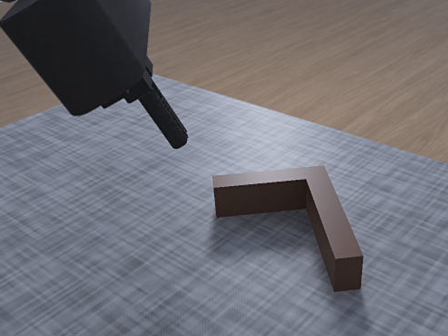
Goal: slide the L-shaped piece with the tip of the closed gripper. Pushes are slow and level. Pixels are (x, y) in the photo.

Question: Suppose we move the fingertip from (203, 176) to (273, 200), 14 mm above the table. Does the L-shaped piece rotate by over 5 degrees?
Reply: Yes
